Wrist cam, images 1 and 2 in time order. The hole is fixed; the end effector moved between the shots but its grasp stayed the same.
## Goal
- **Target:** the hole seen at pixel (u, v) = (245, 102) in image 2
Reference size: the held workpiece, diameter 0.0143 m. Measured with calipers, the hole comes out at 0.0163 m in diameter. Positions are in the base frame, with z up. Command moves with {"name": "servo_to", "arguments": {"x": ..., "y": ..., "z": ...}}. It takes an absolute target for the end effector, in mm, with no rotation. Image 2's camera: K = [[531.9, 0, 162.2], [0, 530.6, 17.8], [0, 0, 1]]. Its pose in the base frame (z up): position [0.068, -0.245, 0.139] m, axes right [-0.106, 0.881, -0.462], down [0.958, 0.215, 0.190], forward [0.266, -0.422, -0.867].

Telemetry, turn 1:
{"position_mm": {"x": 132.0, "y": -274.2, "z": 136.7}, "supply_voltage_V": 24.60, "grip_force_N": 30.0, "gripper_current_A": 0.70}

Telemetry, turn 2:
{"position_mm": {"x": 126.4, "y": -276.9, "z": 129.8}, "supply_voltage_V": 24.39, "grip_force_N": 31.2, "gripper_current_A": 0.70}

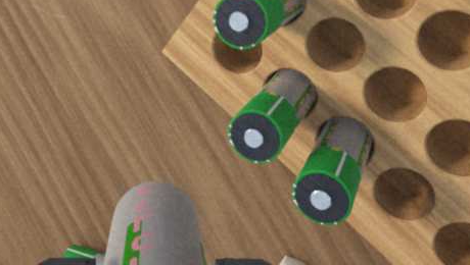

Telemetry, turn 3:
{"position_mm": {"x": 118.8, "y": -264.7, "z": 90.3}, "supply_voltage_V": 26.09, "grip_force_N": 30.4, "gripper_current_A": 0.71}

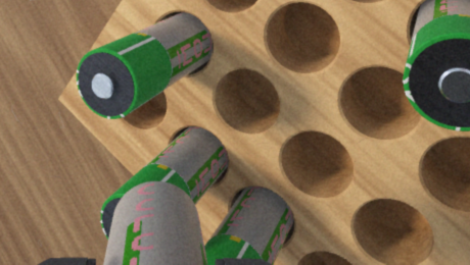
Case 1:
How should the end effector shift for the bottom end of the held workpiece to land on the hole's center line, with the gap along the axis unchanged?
{"name": "servo_to", "arguments": {"x": 113.7, "y": -265.7, "z": 90.3}}
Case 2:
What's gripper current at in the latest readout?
0.71 A
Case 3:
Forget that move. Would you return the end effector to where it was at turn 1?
{"name": "servo_to", "arguments": {"x": 132.0, "y": -274.2, "z": 136.7}}
